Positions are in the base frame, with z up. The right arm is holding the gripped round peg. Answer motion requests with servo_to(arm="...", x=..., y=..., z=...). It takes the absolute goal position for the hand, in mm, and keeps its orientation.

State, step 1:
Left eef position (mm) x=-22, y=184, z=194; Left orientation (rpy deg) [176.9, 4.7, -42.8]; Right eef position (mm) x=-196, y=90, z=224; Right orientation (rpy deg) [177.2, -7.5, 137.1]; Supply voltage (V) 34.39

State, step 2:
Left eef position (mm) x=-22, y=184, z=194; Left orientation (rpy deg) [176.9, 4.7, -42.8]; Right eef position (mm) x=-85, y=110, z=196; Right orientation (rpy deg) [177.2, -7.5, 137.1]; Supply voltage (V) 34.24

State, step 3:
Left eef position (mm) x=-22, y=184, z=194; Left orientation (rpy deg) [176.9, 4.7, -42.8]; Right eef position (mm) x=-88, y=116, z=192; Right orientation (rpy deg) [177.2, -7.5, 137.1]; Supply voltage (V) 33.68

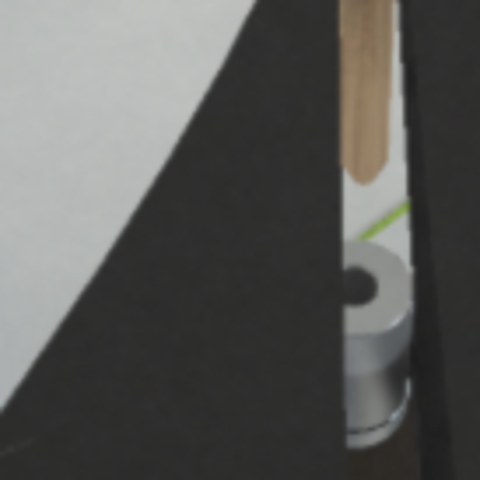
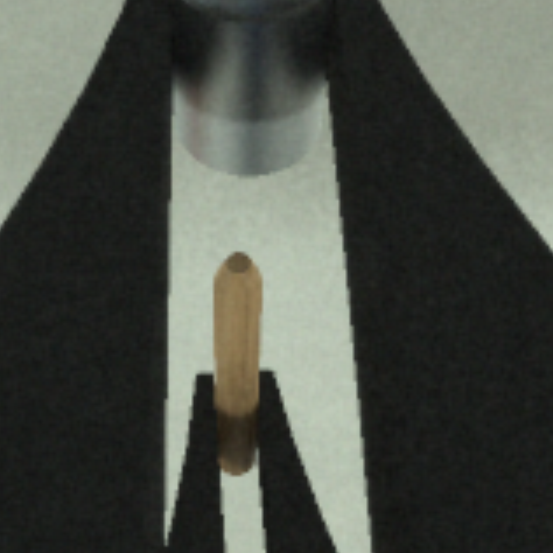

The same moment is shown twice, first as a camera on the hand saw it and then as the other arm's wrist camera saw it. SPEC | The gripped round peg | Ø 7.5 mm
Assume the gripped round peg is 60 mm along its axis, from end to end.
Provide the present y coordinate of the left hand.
184 mm

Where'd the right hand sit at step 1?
x=-196, y=90, z=224
